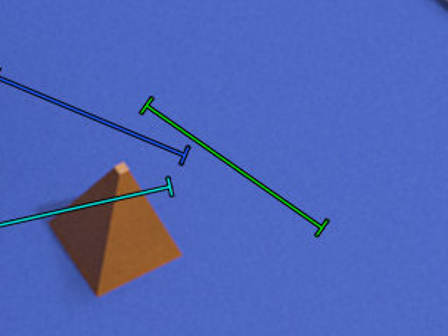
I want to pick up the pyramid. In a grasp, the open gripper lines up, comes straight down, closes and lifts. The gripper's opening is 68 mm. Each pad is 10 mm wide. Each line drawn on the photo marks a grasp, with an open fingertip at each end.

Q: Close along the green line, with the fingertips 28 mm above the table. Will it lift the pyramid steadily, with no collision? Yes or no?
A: No
